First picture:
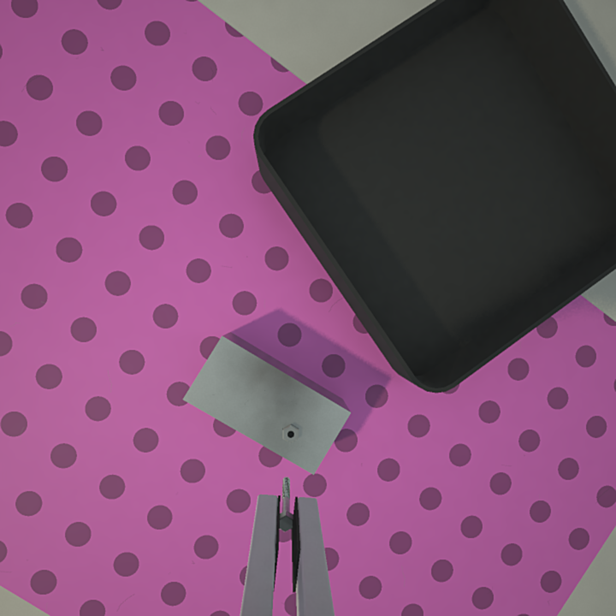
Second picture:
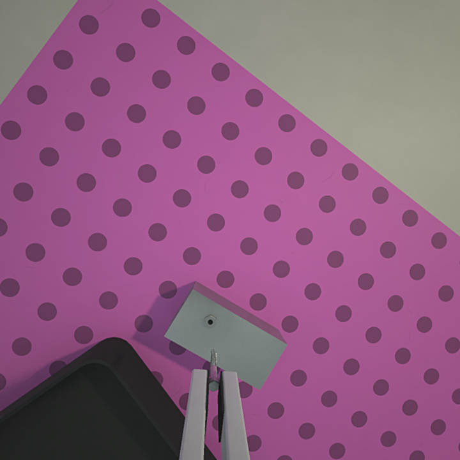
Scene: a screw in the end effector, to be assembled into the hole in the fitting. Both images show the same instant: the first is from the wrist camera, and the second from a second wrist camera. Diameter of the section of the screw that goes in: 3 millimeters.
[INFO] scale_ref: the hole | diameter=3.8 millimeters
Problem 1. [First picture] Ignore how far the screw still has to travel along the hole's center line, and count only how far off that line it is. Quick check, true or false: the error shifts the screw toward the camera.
False
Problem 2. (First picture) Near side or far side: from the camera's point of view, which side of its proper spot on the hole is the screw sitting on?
Far side
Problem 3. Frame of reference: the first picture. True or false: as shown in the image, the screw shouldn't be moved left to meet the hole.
True
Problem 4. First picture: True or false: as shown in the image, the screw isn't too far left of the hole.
False
